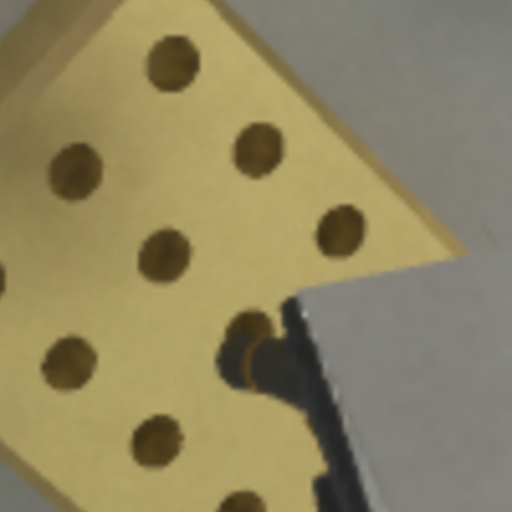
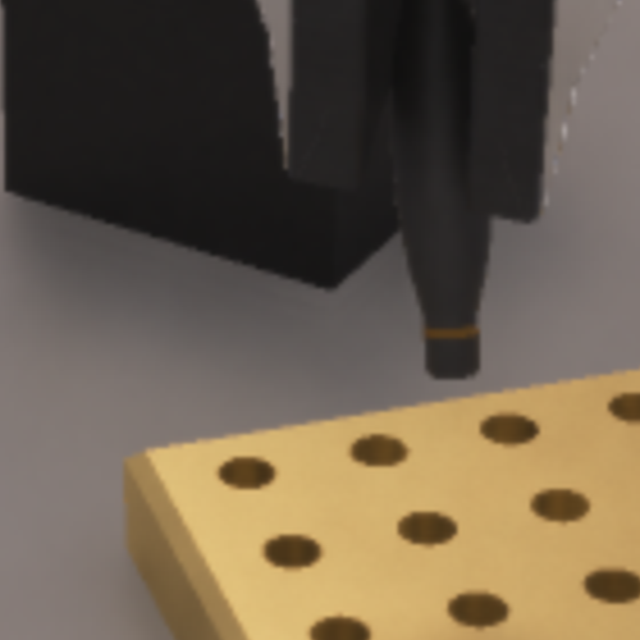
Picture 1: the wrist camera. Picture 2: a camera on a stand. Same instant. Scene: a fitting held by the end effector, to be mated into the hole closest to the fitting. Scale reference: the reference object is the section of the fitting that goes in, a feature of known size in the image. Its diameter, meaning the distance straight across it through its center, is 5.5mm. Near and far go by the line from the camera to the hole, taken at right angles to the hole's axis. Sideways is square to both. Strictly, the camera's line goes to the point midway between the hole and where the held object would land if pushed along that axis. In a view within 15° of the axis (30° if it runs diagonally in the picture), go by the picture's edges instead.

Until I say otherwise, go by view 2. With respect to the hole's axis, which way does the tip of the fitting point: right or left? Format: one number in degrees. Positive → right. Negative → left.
4
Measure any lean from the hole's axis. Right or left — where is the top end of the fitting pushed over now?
It is pushed over to the left.
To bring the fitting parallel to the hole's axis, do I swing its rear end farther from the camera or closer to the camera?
closer
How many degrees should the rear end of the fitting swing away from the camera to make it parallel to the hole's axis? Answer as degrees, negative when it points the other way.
-21
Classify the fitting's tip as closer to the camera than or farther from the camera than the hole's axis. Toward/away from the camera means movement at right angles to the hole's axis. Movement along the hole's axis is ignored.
closer
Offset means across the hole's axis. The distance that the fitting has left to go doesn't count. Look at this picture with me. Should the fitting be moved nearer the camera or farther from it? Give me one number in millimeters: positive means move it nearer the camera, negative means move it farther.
-3.2 mm
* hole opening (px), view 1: [164, 256]
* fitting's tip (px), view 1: [233, 360]
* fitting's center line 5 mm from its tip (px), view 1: [270, 365]
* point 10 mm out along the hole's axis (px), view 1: [205, 288]
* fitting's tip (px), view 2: [453, 375]
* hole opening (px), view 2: [427, 528]
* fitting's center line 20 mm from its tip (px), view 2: [443, 176]
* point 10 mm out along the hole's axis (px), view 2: [429, 446]
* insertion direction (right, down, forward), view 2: [0.01, 0.86, 0.51]
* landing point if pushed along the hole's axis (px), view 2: [447, 546]
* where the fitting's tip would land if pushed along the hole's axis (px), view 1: [146, 287]
